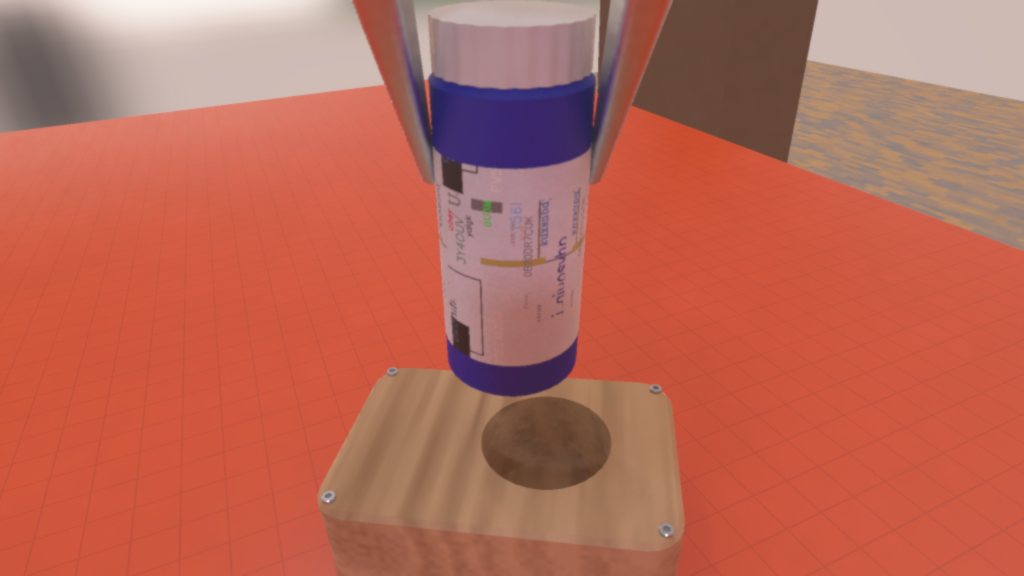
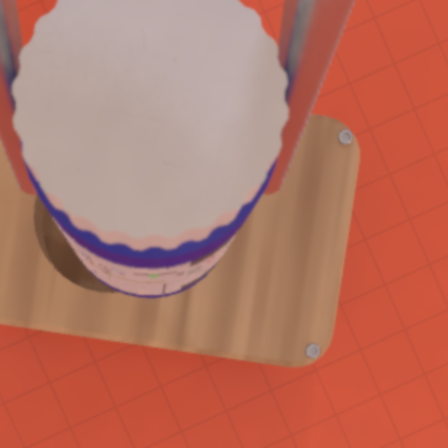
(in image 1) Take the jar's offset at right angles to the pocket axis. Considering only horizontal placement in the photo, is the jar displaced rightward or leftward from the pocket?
It's displaced leftward.
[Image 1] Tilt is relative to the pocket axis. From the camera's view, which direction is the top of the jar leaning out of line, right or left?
Right
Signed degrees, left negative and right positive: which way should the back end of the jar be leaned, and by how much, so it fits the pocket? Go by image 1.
-2.1°
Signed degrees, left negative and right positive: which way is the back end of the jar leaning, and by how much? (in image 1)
+2.1°
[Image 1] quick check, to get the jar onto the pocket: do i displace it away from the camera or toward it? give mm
toward the camera, 4.2 mm
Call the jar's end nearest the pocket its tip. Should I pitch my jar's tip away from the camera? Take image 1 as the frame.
No.
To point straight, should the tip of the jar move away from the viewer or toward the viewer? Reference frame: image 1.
toward
